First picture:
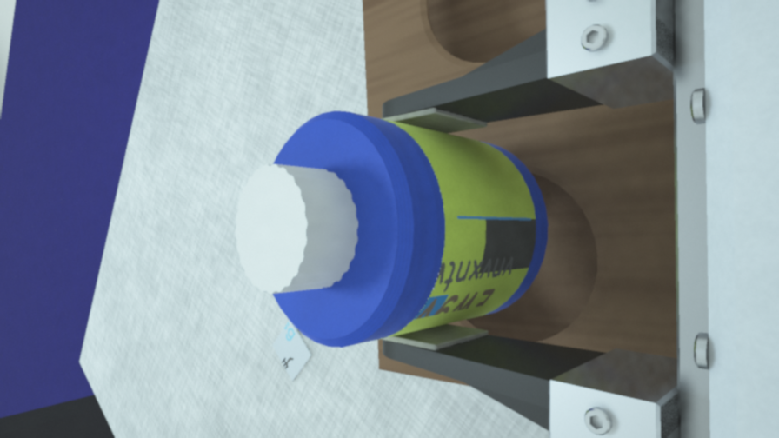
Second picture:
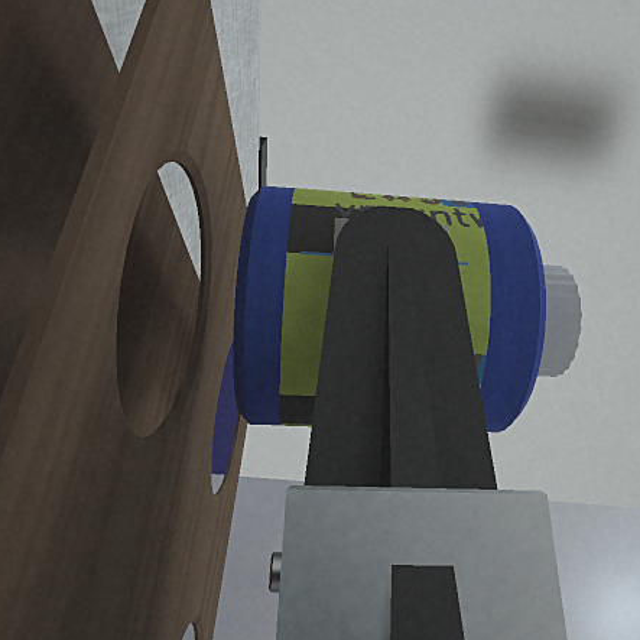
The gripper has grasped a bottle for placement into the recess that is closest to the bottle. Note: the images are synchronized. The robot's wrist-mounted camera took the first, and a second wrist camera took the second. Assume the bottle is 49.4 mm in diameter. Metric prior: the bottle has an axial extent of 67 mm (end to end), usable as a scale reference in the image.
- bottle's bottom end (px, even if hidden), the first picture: [470, 228]
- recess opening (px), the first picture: [507, 256]
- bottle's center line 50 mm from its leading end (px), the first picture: [337, 228]
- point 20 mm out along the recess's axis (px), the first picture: [473, 261]
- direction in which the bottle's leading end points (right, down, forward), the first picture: [0.69, 0.01, 0.72]
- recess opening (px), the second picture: [175, 300]
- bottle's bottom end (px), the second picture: [249, 304]
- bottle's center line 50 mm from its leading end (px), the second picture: [480, 317]
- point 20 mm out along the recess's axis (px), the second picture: [280, 310]
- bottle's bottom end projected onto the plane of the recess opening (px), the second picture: [190, 298]
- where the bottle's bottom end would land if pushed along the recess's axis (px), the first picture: [491, 227]
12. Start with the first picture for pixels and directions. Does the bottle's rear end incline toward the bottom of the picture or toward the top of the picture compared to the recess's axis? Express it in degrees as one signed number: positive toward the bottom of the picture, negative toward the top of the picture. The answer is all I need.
-1.2
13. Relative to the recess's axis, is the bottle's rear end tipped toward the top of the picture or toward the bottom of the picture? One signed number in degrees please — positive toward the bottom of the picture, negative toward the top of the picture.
-1.2
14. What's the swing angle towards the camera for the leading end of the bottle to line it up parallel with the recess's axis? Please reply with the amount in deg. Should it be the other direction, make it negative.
-3.2
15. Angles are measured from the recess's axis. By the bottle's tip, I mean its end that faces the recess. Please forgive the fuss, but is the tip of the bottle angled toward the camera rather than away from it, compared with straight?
Yes
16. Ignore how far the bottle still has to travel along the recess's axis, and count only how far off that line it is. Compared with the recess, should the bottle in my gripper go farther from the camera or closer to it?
It should go closer to the camera.
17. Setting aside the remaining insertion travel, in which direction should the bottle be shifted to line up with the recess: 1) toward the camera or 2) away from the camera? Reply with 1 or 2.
1
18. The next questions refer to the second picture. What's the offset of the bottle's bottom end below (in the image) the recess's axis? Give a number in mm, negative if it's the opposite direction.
-0.7
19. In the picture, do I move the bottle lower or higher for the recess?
Move it lower in the picture.
